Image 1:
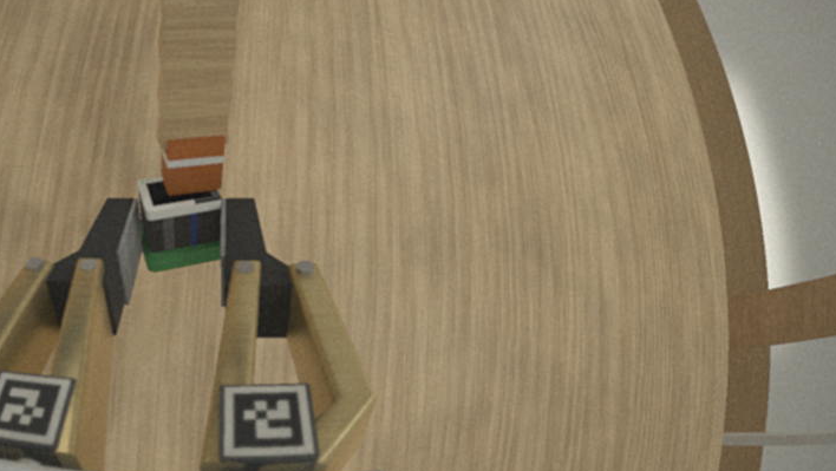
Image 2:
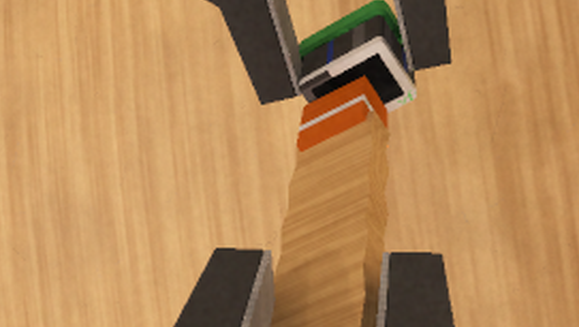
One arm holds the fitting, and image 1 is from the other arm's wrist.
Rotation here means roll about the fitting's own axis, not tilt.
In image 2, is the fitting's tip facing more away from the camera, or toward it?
Away
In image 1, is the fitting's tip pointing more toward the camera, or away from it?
Away
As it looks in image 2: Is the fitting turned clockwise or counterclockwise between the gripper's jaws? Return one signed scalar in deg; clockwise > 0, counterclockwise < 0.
-29
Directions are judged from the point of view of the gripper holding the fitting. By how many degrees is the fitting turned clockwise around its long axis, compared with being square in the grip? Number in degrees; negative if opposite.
-29
